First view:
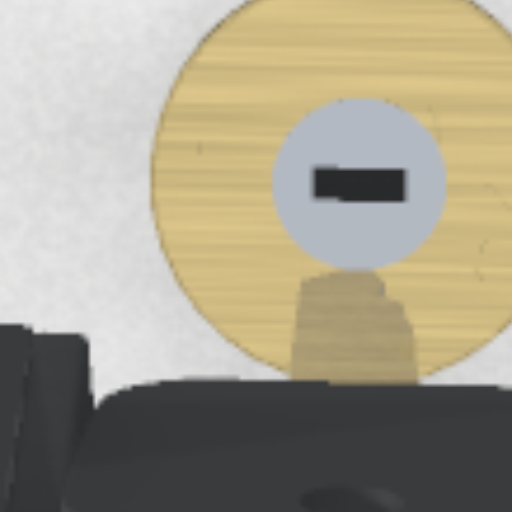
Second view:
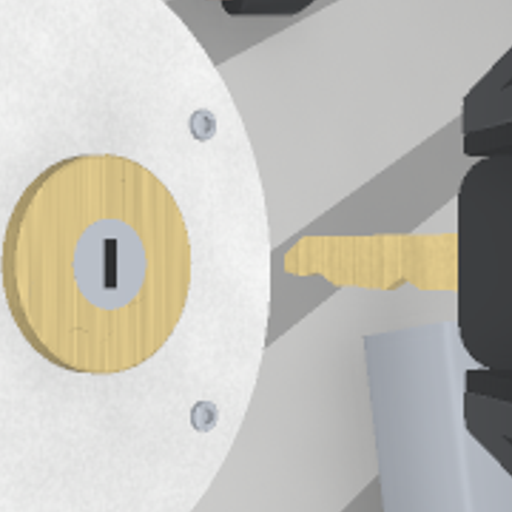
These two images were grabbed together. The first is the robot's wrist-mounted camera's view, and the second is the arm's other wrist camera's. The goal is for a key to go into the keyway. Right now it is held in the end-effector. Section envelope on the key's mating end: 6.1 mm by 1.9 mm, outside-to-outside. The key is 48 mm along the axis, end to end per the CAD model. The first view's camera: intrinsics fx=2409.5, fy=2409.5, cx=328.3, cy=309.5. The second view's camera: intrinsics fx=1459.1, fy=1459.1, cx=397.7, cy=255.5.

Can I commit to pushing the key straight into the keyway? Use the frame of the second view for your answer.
Yes. It's lined up and straight, so slide it straight in.
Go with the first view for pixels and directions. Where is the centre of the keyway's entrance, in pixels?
(359, 184)
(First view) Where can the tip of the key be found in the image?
(356, 287)
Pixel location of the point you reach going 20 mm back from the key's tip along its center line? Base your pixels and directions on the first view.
(354, 378)
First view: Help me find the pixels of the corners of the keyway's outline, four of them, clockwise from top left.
(312, 167), (406, 169), (405, 202), (312, 200)
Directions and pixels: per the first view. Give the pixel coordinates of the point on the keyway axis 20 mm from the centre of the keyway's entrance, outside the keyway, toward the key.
(357, 242)
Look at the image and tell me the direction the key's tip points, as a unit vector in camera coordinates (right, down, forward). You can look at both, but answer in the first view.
[0.02, -0.23, 0.97]
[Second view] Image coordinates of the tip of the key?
(289, 263)
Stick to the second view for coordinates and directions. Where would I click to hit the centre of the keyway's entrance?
(110, 264)
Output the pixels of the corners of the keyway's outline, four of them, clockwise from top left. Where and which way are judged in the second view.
(103, 239), (117, 239), (117, 288), (103, 288)
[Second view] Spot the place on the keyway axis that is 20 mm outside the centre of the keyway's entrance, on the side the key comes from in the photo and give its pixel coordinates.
(212, 263)
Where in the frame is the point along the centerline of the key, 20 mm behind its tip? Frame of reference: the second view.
(420, 262)
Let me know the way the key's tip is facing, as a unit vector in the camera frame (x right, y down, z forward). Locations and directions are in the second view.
[-0.76, 0.01, 0.65]
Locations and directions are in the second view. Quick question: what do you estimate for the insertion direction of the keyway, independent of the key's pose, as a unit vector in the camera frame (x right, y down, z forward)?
[-0.76, 0.01, 0.65]
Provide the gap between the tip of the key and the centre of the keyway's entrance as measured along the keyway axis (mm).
33 mm
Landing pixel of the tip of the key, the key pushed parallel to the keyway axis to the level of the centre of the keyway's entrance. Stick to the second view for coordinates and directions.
(110, 264)
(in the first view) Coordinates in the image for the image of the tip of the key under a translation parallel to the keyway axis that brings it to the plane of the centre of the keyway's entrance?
(359, 183)
